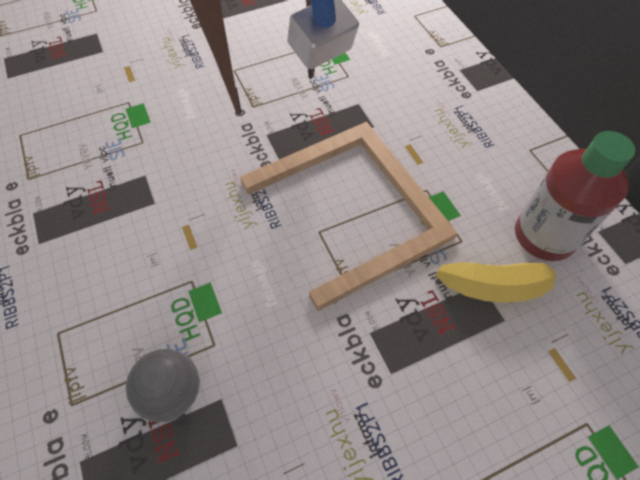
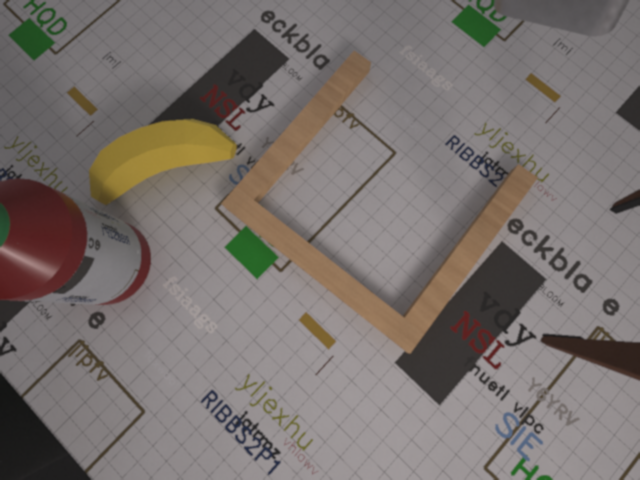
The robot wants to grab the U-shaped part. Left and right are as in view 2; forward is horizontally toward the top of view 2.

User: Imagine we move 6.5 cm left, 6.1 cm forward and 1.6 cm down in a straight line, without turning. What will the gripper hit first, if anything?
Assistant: Nothing
